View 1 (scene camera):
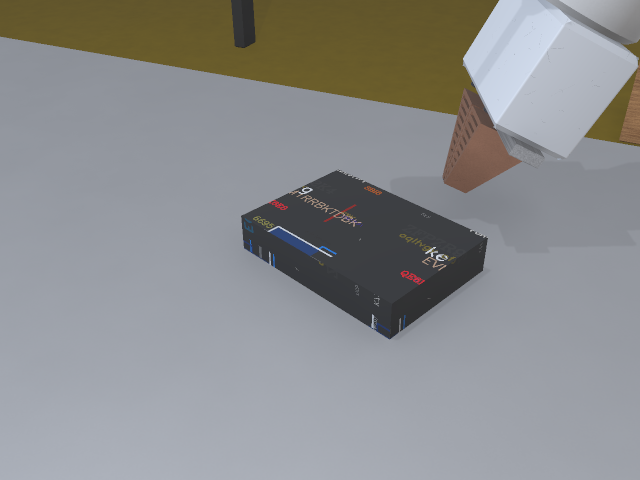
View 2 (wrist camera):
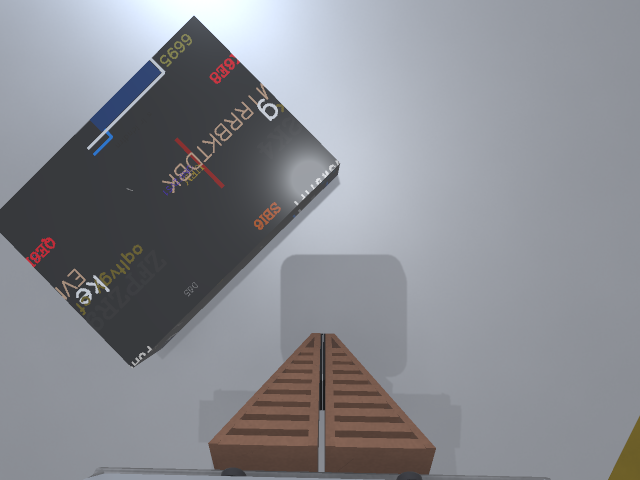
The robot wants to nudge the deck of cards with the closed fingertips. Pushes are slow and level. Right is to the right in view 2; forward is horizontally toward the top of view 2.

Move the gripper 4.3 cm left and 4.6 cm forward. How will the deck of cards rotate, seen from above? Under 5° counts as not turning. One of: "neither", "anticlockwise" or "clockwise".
neither

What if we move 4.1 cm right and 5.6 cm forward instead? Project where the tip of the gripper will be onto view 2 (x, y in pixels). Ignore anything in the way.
(441, 187)
